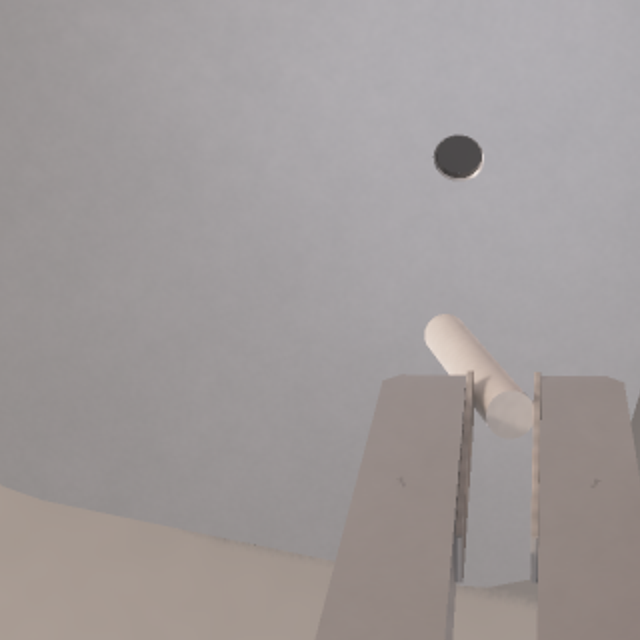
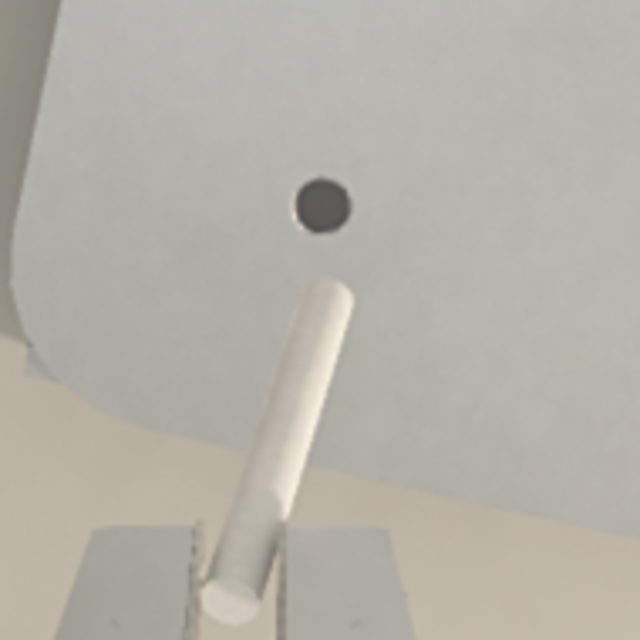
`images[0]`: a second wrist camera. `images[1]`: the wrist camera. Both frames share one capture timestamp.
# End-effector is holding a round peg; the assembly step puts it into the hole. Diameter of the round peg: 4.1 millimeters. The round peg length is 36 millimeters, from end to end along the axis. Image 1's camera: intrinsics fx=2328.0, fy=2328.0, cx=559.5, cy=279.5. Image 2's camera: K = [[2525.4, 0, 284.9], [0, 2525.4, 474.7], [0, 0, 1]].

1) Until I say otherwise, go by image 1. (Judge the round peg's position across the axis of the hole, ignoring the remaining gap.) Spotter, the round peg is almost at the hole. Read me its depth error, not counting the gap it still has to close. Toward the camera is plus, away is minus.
-2.5 mm

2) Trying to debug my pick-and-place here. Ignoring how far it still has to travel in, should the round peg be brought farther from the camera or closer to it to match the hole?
Closer

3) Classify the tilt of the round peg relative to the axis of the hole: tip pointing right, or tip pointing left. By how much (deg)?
9 deg left

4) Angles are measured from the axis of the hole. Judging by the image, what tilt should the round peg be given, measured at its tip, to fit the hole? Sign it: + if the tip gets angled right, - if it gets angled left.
9°

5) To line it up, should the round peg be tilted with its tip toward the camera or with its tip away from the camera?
Tilt it 18° with its tip toward the camera.

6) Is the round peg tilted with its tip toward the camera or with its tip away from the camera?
It's tilted 18° with its tip away from the camera.
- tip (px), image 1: (445, 334)
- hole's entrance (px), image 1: (458, 158)
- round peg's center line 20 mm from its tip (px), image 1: (478, 375)
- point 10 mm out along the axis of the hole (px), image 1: (455, 196)
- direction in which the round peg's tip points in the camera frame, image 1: [-0.20, -0.16, 0.97]
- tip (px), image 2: (326, 299)
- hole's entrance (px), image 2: (321, 207)
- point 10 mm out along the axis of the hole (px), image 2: (323, 236)
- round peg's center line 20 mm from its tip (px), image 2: (276, 455)
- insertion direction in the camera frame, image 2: [0.00, -0.36, 0.93]
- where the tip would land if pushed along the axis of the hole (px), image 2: (320, 180)
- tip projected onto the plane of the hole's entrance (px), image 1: (460, 178)
